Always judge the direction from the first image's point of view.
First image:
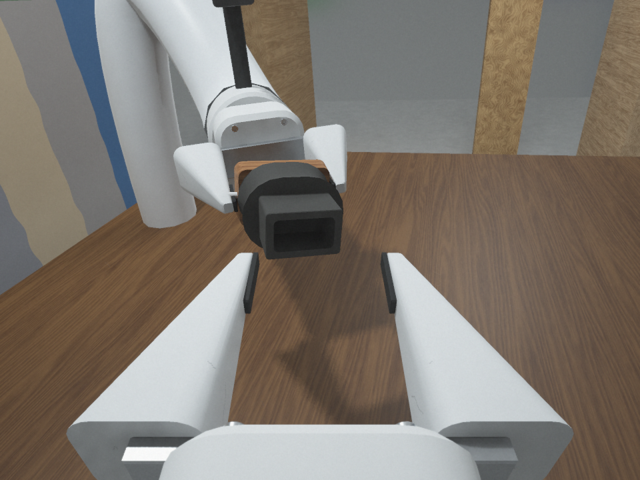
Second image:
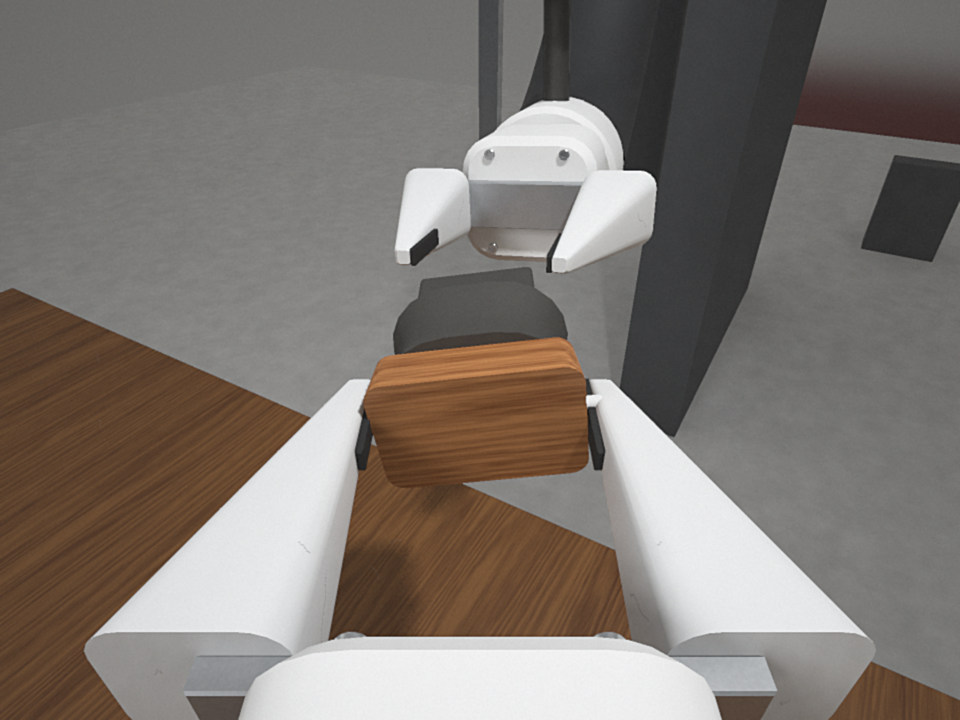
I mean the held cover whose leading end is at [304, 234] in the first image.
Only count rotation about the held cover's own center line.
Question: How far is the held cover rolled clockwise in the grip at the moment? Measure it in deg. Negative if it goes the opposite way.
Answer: +8
